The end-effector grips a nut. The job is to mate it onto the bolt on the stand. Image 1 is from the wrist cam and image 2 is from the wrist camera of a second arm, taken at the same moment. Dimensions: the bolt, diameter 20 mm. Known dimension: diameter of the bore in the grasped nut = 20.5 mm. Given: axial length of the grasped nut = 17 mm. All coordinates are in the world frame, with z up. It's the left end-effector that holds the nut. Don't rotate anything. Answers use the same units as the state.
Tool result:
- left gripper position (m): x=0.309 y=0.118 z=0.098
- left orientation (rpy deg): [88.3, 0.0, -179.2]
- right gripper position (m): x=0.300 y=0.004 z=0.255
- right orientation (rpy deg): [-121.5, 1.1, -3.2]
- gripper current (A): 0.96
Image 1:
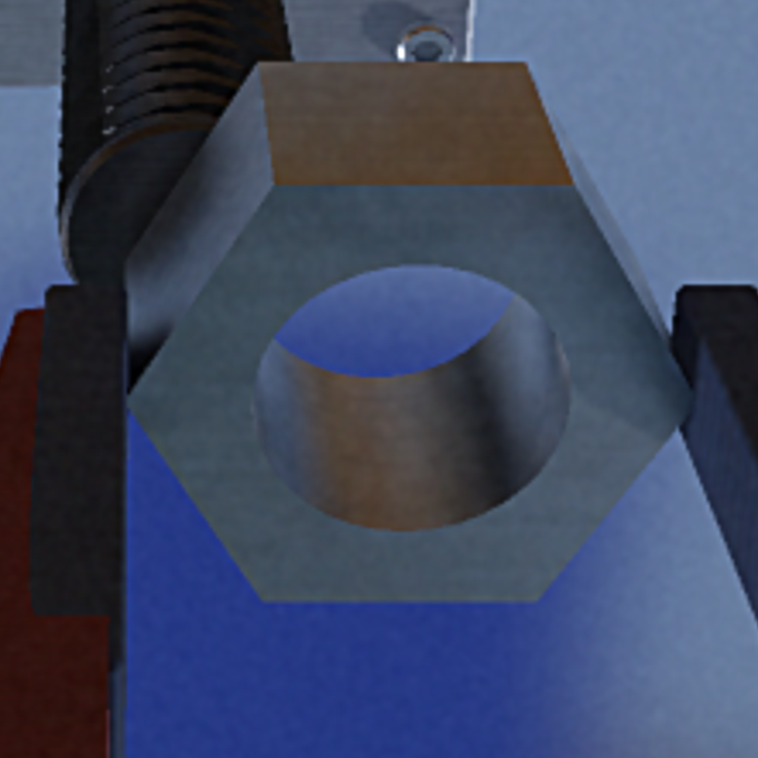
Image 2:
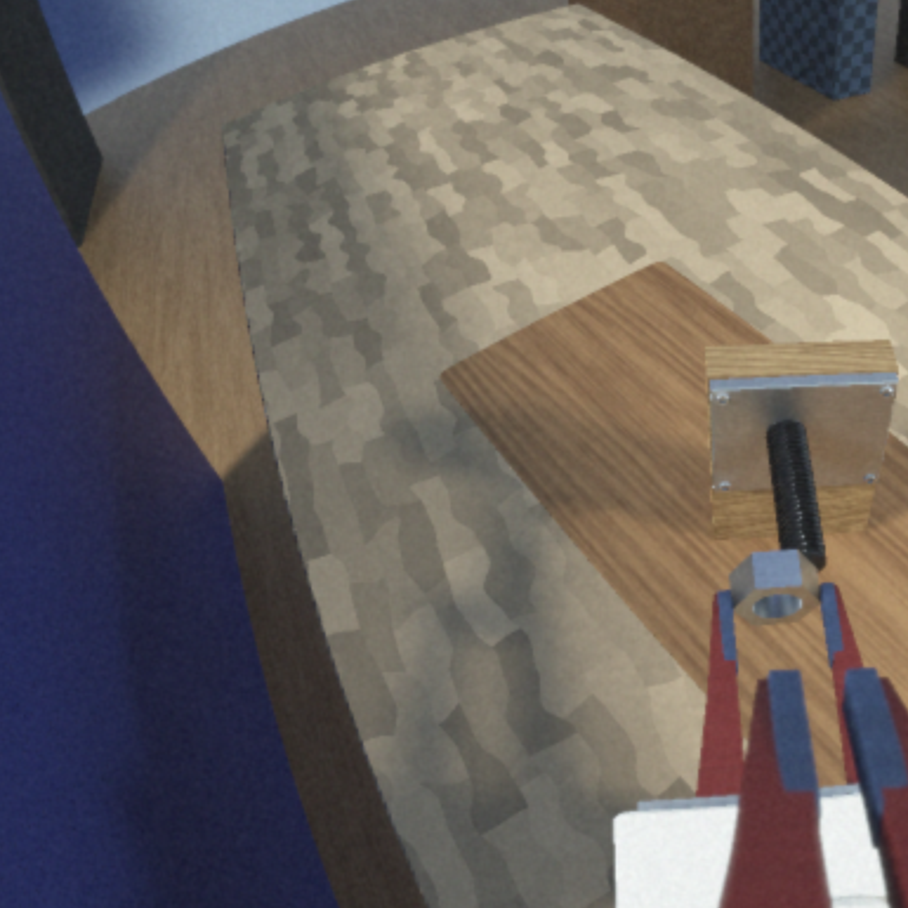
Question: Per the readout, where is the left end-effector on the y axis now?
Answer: 0.118
